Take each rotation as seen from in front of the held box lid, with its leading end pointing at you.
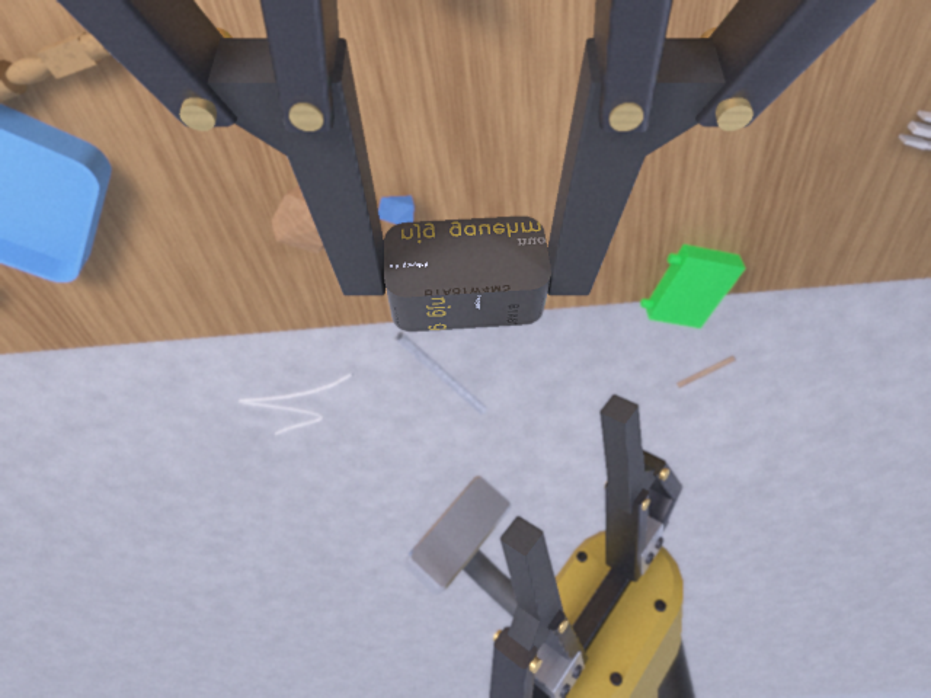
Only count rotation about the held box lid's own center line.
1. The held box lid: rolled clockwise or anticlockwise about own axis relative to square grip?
clockwise
